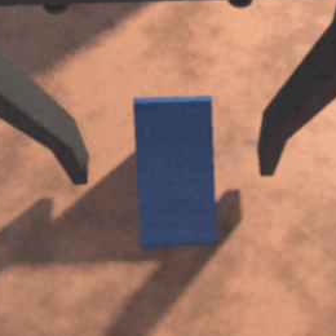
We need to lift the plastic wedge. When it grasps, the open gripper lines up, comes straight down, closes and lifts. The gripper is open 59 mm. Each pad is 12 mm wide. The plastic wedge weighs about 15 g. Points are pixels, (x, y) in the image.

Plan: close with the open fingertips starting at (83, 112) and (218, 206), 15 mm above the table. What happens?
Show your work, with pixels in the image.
Way in: clear.
The fingers overlap it by 11 mm from their tips.
They meet a corner or a slope.
That's too steep for friction to hold.
Answer: It slips out of the fingers as they lift.
